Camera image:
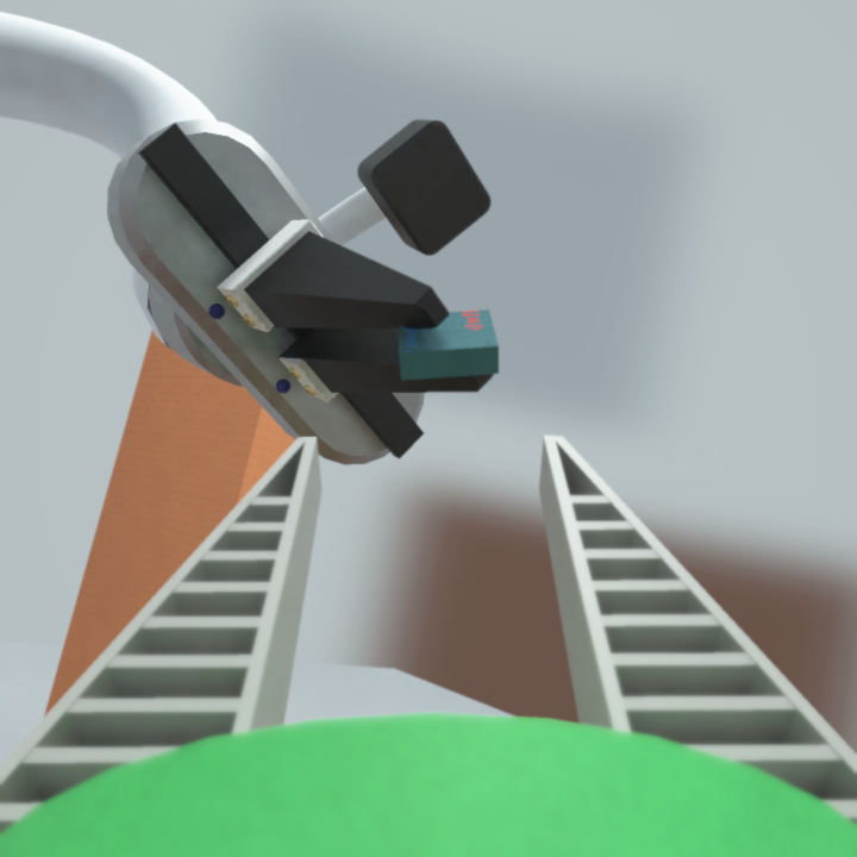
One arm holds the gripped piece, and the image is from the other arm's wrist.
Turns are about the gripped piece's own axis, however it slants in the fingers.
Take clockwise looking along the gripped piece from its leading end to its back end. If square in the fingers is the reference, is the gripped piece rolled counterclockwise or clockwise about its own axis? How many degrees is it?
Clockwise, 30 degrees
